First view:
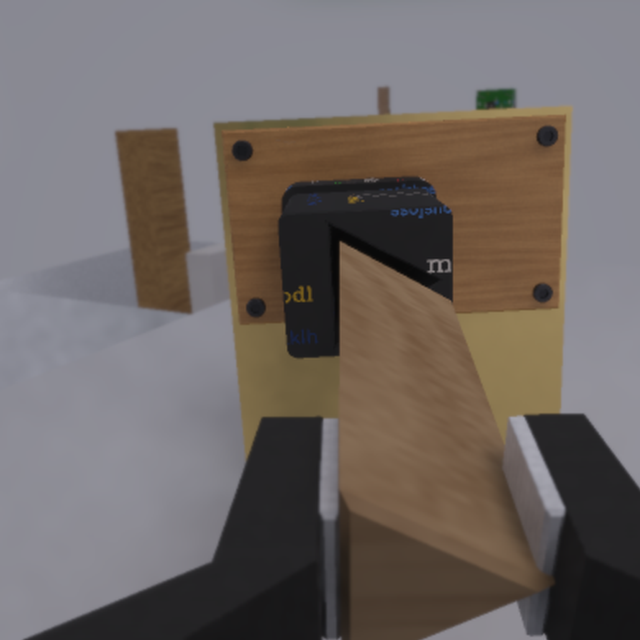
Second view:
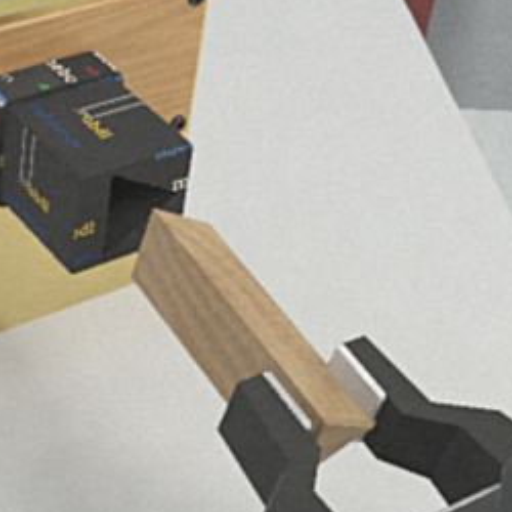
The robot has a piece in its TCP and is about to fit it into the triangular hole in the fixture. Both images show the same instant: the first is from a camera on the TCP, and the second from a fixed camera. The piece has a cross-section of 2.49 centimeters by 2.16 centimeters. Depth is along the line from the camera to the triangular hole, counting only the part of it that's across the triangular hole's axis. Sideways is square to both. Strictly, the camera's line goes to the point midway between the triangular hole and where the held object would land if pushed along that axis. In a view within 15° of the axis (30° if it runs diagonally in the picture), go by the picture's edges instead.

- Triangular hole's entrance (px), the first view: (368, 284)
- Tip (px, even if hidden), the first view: (377, 299)
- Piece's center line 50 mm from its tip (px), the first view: (397, 468)
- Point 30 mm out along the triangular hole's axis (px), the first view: (377, 328)
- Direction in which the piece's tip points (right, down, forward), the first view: [-0.02, -0.41, 0.91]
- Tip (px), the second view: (162, 234)
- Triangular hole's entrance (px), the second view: (132, 209)
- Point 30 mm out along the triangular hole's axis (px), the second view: (202, 276)
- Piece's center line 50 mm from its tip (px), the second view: (280, 381)
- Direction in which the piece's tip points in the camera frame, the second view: [-0.47, -0.62, 0.63]
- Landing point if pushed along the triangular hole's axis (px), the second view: (135, 208)
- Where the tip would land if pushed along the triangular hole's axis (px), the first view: (373, 284)

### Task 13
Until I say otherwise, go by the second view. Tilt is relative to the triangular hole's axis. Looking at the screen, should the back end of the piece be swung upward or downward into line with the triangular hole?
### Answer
upward

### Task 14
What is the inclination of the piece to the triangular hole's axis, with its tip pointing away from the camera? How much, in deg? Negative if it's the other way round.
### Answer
-6

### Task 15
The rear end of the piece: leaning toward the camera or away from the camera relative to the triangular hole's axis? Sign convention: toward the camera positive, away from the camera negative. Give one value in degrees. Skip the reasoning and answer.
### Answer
-6

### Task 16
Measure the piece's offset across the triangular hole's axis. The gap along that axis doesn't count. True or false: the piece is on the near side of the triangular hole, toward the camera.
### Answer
False

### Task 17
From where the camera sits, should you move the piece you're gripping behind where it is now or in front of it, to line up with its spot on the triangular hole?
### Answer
In front

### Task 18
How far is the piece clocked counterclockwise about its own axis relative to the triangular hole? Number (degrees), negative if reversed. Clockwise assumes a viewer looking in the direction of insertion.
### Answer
-2

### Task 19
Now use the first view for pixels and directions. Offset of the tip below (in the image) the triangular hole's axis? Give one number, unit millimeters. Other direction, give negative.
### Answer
0.0
